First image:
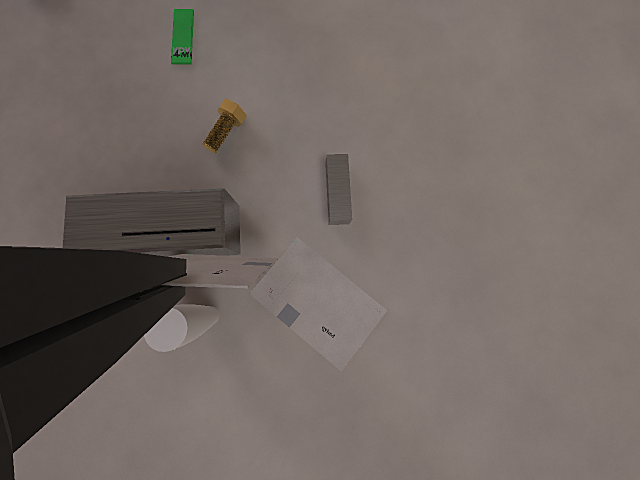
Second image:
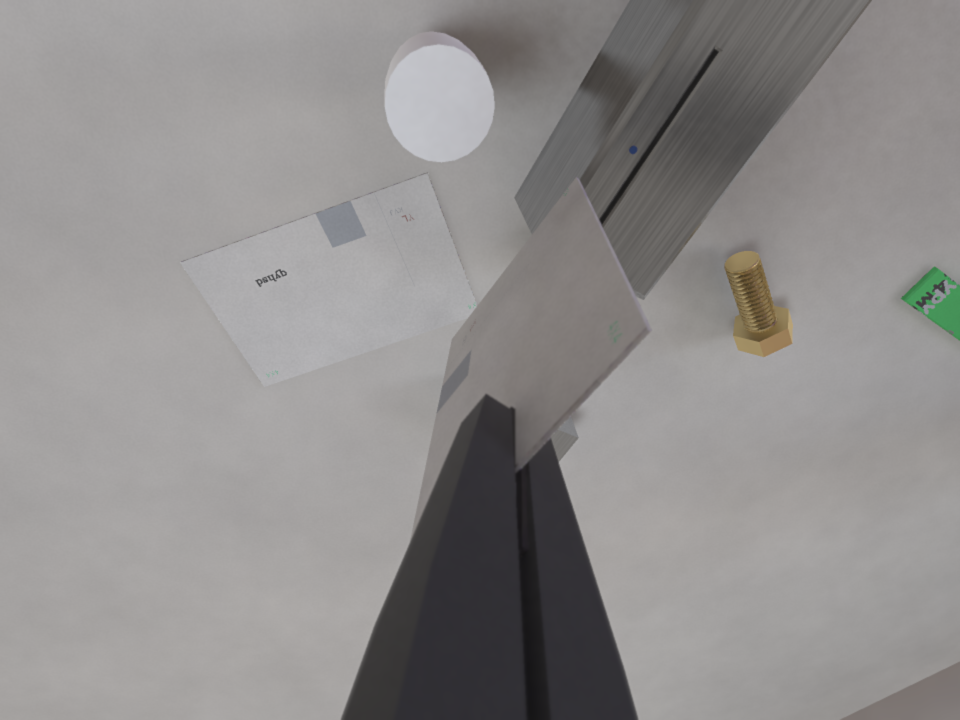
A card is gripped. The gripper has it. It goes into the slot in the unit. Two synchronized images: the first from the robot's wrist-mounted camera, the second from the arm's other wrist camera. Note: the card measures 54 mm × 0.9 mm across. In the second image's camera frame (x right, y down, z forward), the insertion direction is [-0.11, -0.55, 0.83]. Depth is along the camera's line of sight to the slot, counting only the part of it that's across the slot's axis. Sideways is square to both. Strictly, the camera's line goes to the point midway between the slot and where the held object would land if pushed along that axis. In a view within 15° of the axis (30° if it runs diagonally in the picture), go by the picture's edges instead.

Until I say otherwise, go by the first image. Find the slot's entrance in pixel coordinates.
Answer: (168, 231)

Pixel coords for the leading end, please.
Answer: (231, 256)

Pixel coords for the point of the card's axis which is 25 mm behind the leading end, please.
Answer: (217, 261)

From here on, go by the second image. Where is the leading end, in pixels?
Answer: (511, 264)

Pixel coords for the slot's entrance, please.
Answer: (645, 157)

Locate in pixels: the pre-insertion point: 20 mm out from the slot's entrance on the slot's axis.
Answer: (676, 181)

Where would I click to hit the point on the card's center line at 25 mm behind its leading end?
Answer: (510, 301)

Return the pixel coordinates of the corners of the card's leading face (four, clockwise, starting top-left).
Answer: (572, 181), (575, 183), (457, 336), (454, 335)

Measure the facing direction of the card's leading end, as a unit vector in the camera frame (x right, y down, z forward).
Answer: [0.05, -0.47, 0.88]

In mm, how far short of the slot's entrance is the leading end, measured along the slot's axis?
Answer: 5.7 mm

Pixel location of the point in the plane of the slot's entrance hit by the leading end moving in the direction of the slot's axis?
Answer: (507, 255)

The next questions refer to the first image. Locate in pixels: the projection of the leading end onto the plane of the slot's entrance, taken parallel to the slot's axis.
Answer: (233, 257)

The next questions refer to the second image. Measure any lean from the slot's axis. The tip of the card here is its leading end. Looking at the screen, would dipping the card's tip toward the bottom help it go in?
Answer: No

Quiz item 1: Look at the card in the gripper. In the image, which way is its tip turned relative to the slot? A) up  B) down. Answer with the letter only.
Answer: B

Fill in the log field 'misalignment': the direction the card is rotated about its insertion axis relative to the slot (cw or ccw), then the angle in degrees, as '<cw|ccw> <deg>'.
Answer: cw 6

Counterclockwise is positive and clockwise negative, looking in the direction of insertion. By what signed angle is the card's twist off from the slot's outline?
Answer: -6°

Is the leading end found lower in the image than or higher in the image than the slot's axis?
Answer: Lower

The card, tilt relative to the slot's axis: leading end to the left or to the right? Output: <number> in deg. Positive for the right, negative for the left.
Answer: 9
